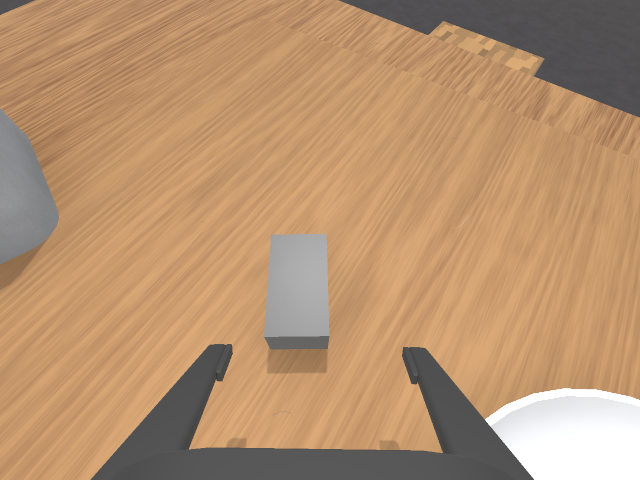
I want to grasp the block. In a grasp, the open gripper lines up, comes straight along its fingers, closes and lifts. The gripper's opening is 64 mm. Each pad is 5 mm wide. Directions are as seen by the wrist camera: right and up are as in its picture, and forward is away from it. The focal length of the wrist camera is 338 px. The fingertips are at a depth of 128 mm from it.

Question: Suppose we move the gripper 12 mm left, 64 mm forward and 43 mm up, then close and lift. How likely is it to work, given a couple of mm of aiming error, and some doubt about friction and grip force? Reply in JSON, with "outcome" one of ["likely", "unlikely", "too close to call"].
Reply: {"outcome": "too close to call"}

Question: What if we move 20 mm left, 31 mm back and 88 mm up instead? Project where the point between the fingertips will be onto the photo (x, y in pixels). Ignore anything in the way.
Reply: (246, 77)

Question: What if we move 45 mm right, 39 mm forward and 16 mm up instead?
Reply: (410, 292)
